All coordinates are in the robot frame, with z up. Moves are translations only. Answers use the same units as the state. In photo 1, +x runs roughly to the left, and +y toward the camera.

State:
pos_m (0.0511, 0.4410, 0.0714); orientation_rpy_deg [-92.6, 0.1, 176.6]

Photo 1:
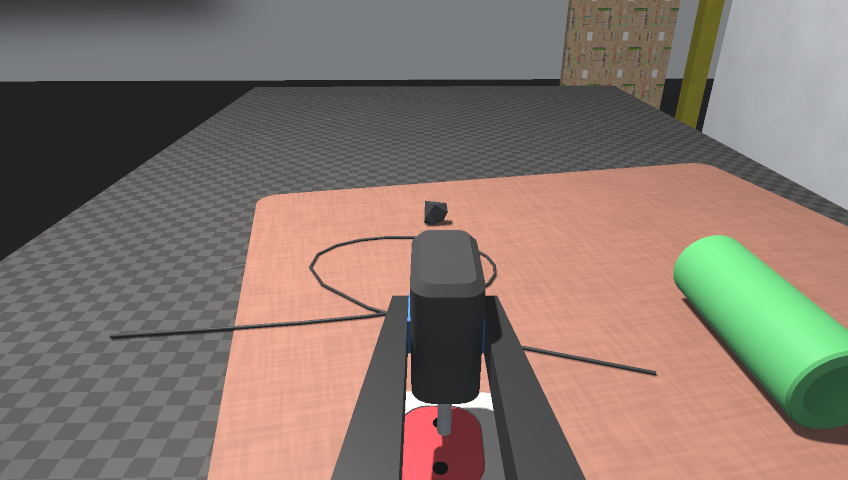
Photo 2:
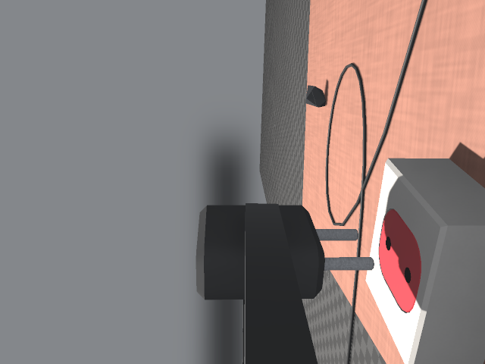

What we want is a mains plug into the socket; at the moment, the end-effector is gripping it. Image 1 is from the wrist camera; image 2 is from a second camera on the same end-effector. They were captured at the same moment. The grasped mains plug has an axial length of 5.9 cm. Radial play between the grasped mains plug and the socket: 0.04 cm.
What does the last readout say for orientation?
[-92.6, 0.1, 176.6]
